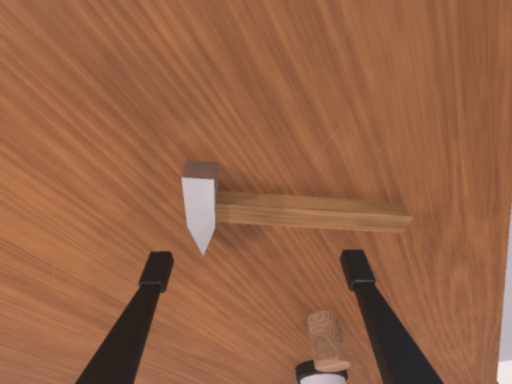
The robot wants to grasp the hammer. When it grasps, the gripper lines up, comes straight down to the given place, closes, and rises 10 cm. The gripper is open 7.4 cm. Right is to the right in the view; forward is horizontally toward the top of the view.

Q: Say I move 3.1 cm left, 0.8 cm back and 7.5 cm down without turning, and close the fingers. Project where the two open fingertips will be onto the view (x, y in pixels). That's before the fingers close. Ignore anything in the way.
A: (157, 173) and (264, 172)

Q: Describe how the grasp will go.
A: It's held firmly, and lifts cleanly.
